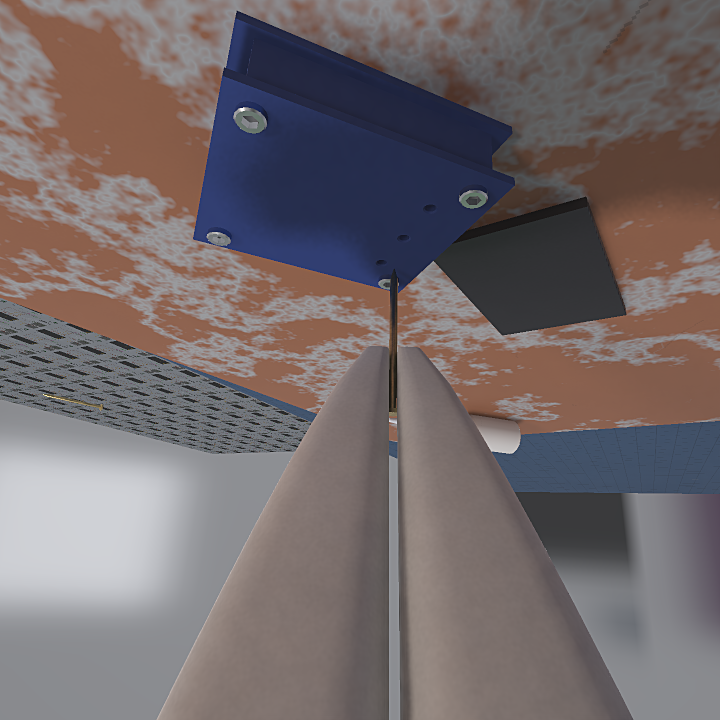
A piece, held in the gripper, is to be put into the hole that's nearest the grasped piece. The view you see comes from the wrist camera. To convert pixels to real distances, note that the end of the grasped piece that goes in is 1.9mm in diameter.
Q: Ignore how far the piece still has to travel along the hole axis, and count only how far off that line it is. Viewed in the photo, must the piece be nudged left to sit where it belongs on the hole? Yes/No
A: Yes
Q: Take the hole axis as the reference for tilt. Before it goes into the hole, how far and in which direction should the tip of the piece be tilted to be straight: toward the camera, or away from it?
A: 2° away from the camera
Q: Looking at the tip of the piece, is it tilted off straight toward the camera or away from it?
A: Toward
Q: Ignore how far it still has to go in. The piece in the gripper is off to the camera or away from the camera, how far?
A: Away from the camera, 2.2 mm.
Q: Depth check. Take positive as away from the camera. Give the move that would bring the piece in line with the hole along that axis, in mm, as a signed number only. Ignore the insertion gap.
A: -2.2
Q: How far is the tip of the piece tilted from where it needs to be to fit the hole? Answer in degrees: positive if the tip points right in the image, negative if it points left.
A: -2°
